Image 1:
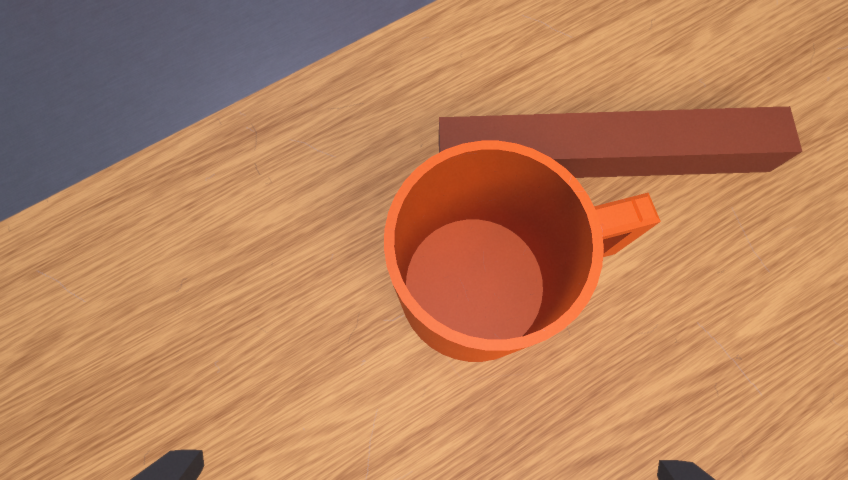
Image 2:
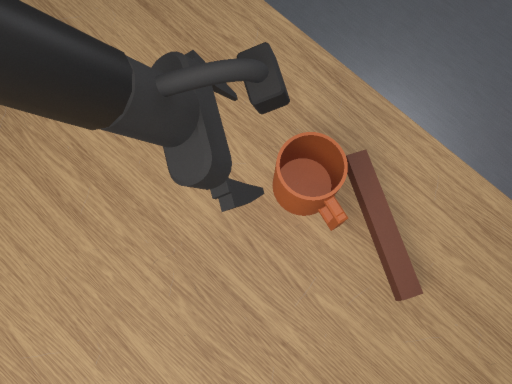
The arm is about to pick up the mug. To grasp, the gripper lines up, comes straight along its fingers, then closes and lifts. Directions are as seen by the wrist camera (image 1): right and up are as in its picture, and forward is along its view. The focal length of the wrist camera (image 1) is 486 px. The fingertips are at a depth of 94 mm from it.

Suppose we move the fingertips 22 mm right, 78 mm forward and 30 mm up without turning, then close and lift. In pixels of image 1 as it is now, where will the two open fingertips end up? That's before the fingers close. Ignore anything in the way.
(364, 275) and (614, 278)

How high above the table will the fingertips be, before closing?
69 mm

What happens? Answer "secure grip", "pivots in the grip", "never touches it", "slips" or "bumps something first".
secure grip

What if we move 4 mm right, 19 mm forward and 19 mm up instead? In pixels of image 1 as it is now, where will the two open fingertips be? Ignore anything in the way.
(254, 341) and (634, 348)
